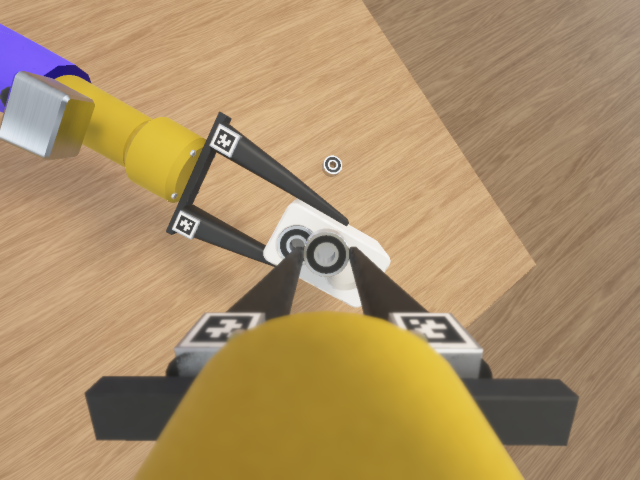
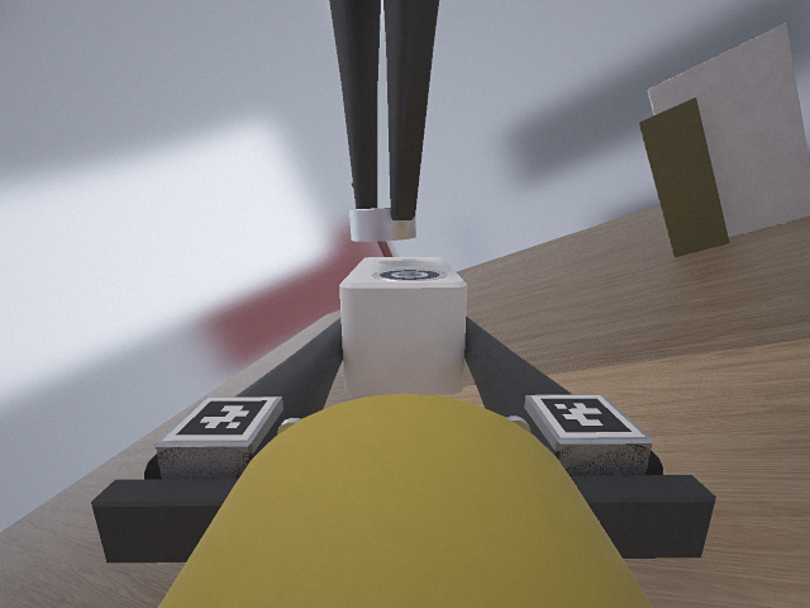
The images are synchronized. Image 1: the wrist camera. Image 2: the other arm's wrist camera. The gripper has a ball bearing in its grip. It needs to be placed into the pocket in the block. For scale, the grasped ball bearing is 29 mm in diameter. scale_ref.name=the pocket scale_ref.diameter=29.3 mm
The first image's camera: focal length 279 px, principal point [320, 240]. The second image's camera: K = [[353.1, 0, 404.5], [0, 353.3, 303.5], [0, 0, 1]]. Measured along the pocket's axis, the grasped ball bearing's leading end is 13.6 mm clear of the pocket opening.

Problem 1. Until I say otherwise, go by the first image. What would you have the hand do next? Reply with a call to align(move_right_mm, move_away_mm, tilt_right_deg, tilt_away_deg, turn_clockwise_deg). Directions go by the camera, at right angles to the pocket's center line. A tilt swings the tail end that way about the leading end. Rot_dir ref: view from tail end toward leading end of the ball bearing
align(11.3, 22.4, 0, 3, 0)
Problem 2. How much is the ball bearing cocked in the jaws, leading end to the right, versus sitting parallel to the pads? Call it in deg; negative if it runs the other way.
0.1
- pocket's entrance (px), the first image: [345, 272]
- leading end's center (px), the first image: [326, 249]
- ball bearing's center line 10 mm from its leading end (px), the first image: [326, 253]
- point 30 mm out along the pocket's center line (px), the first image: [348, 289]
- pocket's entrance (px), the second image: [408, 262]
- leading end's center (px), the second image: [384, 238]
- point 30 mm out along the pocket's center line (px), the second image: [408, 201]
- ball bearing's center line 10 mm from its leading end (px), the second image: [382, 215]
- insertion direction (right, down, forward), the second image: [0.00, 0.97, 0.24]
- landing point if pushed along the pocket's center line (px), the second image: [384, 268]
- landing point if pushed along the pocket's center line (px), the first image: [326, 244]
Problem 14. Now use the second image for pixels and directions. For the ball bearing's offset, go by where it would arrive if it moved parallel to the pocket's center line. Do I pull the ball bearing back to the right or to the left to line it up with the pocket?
right
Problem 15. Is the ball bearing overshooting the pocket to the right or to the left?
left
